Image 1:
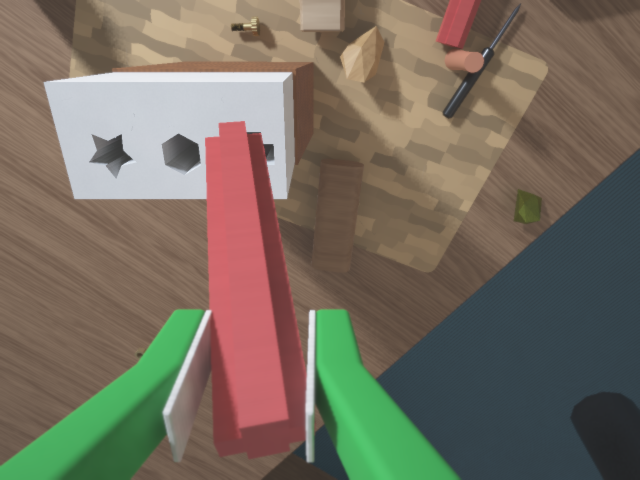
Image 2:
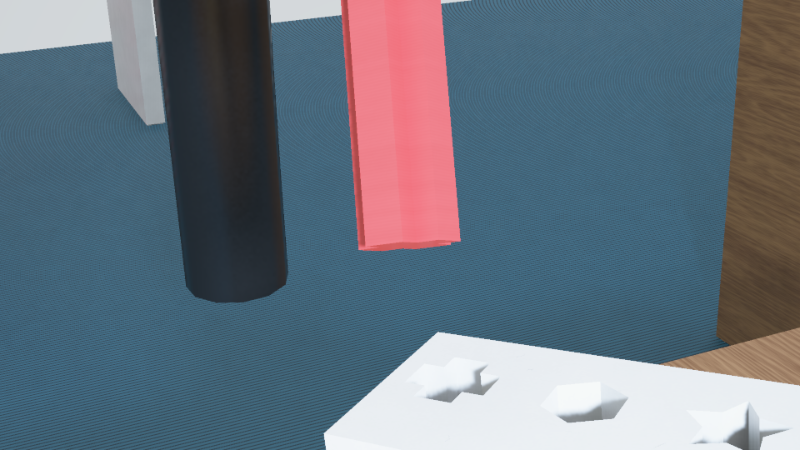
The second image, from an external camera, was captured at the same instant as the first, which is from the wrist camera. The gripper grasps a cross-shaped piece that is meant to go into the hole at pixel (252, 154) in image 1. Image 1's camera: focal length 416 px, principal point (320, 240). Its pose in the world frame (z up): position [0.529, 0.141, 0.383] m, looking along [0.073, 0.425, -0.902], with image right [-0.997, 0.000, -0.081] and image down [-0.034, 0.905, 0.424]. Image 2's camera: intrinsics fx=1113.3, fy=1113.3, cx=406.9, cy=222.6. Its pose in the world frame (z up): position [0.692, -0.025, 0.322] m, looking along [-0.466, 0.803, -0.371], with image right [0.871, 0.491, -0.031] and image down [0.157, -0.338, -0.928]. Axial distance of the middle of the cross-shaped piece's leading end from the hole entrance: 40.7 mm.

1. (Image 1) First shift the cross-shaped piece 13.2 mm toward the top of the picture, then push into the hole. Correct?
No. That move goes the wrong way. Tilt the cross-shaped piece's back end 11 degrees to the left and 22 degrees toward the top of the picture, pivoting on its leading end. Shift the cross-shaped piece 13.2 mm toward the bottom of the picture. Then slide it straight in.
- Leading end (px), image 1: (234, 145)
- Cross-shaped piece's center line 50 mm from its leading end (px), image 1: (245, 239)
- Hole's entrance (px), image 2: (452, 379)
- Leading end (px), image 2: (409, 245)
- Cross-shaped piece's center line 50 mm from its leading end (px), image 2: (392, 30)
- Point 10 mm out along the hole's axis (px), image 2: (449, 342)
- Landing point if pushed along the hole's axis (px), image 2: (426, 403)
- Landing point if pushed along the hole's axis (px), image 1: (250, 127)
